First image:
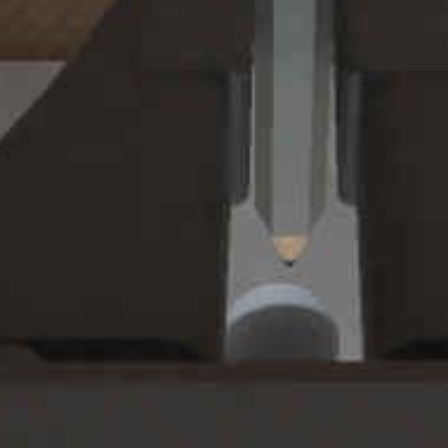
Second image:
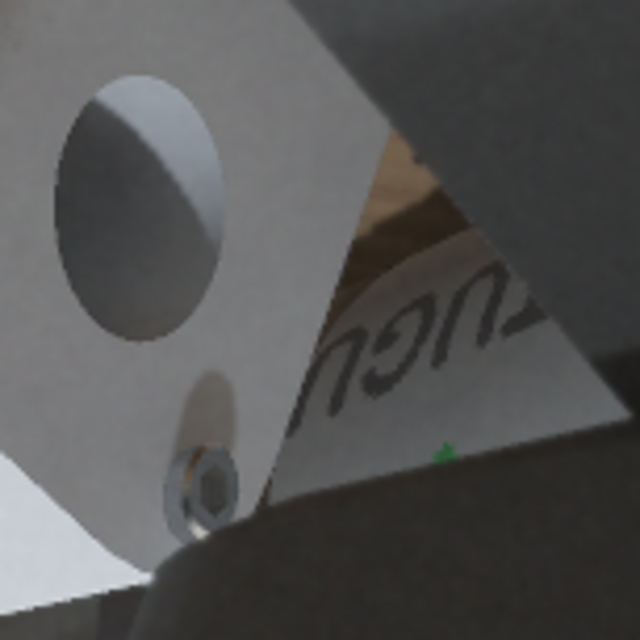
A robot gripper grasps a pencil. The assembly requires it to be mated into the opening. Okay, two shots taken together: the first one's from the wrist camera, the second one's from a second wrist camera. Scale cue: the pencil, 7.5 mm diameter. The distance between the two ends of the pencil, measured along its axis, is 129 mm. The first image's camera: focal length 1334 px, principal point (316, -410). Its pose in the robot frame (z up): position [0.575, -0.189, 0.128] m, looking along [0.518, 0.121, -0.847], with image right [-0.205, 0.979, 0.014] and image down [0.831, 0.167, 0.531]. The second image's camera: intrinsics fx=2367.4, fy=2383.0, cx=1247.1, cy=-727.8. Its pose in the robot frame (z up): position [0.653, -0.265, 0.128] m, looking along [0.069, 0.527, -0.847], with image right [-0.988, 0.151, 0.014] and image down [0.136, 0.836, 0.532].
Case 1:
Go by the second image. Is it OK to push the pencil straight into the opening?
Yes. It's lined up and straight, so push it straight in.
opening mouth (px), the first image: (279, 341)
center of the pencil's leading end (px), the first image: (289, 264)
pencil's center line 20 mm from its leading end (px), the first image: (291, 151)
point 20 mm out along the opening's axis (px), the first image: (281, 242)
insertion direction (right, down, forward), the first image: [-0.03, 0.85, 0.53]
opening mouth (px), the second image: (143, 205)
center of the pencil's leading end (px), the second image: (415, 158)
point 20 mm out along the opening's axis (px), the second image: (458, 126)
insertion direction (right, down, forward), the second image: [-0.95, 0.28, 0.16]
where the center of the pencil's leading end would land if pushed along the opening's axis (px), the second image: (147, 225)
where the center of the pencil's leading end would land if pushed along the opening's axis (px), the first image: (286, 347)
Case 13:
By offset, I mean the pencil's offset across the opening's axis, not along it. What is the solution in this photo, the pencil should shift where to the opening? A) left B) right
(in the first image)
A
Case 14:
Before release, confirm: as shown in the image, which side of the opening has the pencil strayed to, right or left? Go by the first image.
Right
